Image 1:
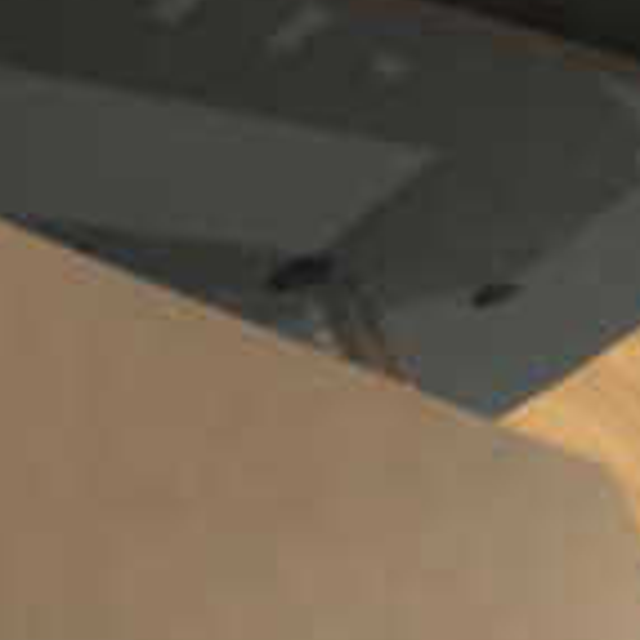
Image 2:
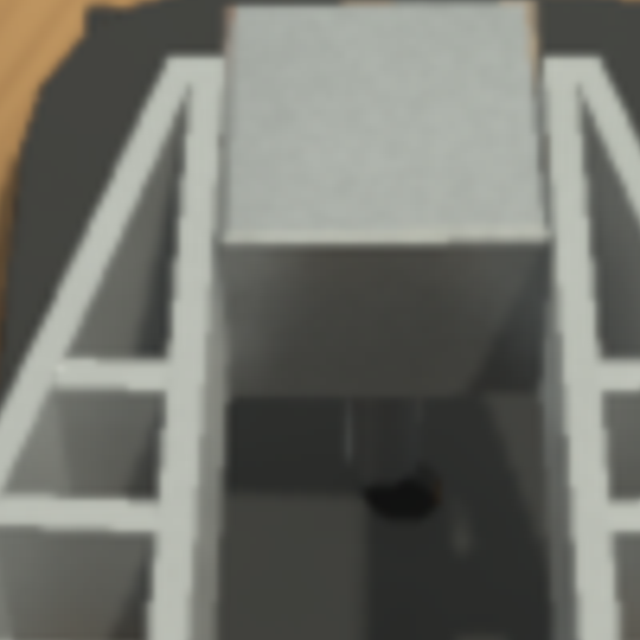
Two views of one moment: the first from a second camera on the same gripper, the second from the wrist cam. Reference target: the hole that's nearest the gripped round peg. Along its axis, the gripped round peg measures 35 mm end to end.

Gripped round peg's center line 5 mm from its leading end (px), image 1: [360, 353]
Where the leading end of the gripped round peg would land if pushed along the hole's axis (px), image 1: [323, 265]
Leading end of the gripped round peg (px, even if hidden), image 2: [383, 459]
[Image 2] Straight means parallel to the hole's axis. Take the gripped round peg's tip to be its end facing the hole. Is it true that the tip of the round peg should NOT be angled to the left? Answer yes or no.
no
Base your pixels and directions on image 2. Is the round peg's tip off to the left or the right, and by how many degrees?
The right, 5°
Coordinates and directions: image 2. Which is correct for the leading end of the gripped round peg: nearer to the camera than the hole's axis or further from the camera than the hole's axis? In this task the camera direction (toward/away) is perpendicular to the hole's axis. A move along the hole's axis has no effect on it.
Further
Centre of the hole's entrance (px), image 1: [300, 273]
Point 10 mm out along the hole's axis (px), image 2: [419, 405]
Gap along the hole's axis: 0.20 cm
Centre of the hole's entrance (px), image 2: [402, 489]
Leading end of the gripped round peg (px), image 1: [332, 291]
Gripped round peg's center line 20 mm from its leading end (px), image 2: [383, 275]
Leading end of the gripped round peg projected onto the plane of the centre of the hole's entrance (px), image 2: [380, 475]
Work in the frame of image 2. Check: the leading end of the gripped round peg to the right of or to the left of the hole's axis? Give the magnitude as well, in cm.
0.15 cm left
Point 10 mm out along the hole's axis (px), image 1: [346, 407]
